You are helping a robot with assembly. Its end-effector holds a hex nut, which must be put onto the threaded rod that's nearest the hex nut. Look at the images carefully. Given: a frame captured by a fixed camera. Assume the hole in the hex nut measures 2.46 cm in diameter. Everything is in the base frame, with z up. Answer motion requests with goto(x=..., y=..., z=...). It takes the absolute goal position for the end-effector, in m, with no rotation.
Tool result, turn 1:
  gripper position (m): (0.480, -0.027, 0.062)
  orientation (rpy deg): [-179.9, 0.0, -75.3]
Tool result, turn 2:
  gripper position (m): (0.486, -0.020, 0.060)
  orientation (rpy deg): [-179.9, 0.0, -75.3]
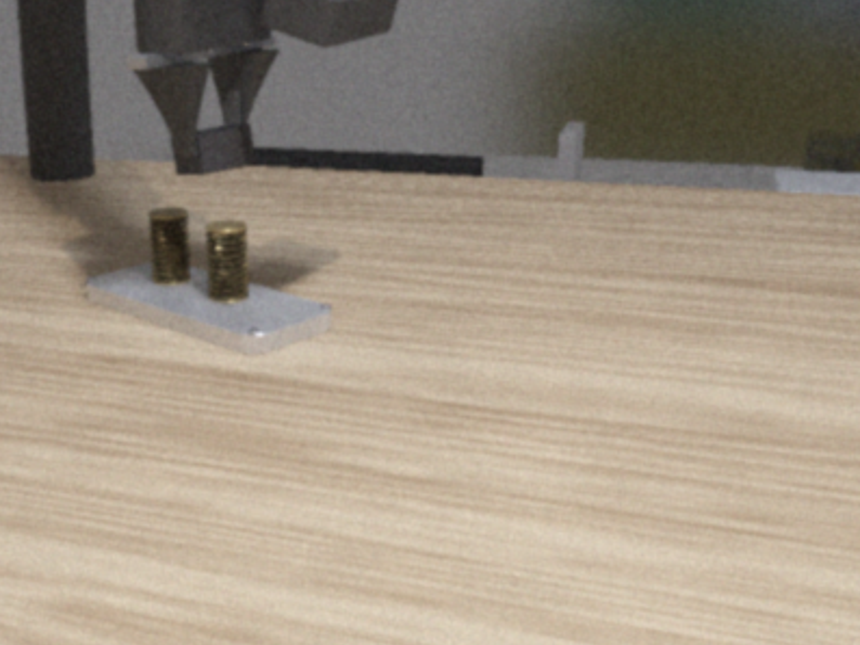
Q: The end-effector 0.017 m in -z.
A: goto(x=0.486, y=-0.020, z=0.043)
